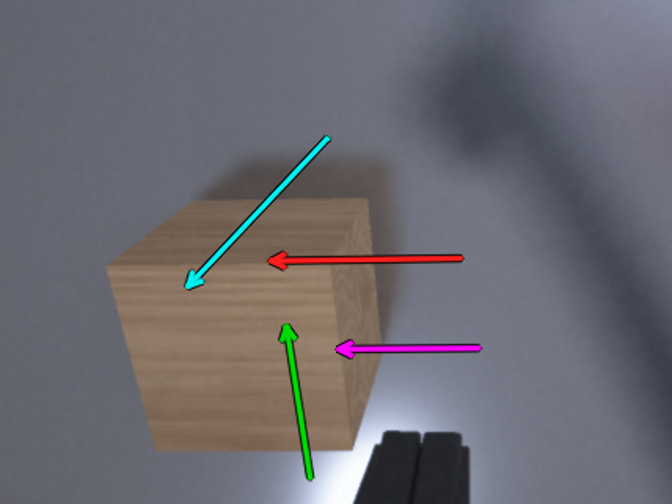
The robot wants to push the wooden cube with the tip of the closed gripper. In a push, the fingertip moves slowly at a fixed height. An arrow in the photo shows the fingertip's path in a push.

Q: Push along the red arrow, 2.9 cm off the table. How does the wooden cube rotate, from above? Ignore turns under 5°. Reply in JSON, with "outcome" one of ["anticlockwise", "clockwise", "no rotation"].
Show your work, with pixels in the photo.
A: The push goes from (460, 258) to (271, 260).
In the photo, it goes mostly left.
The center of mass is at (267, 317). Projected to the push's height, it's at (262, 324).
The push's line passes above the center of mass.
Pushing left, above the center of mass, turns it counterclockwise.
Answer: {"outcome": "anticlockwise"}
